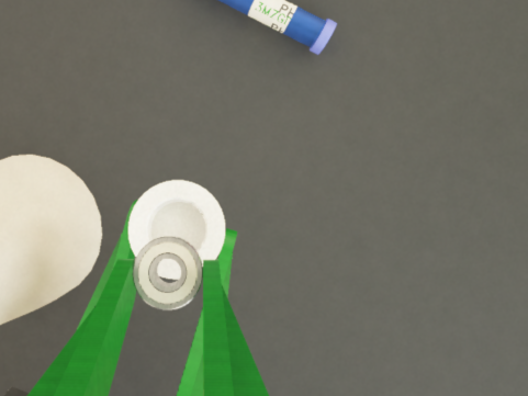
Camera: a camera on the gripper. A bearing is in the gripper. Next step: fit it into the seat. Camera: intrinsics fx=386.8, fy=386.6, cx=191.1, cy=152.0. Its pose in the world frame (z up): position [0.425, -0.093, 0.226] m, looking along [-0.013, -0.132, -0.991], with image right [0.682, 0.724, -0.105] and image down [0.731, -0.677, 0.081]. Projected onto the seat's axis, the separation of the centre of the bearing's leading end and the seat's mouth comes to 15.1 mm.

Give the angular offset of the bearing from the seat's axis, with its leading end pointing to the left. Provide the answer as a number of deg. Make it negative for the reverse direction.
1.7
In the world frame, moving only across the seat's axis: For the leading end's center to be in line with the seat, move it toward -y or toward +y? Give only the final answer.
+y
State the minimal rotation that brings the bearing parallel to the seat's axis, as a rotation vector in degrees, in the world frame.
[-1, -3, 1]
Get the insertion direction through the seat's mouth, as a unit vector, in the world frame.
[0.21, -0.26, -0.94]
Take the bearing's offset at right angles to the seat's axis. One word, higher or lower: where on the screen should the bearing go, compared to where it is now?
higher
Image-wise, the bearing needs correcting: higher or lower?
Higher
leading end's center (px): x=169, y=269
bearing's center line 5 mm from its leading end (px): x=168, y=271
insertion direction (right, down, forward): [0.05, 0.25, 0.97]
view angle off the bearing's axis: 6.7°
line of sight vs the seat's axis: 6.4°
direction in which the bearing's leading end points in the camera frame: [0.02, 0.21, 0.98]
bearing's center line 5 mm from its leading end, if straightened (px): x=167, y=270
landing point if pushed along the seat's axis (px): x=175, y=267
